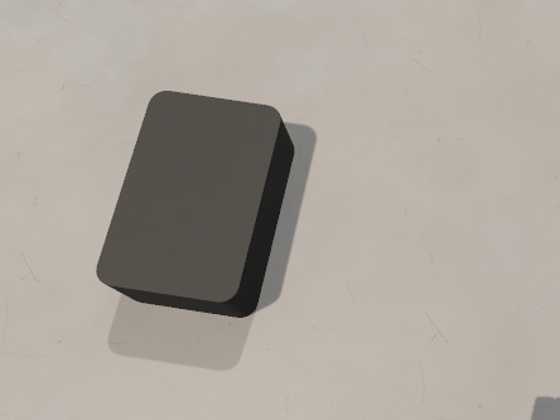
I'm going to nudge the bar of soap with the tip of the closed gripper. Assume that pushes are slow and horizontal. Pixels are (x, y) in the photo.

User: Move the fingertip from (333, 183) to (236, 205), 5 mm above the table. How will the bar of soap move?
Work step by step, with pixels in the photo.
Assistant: In the photo, it goes mostly left.
The center of mass is at (203, 204). Projected to the push's height, it's at (209, 211).
The push's line passes through the center of mass.
Pushing left, through the center of mass, slides it with almost no turn.
Answer: It slides along with almost no turn.
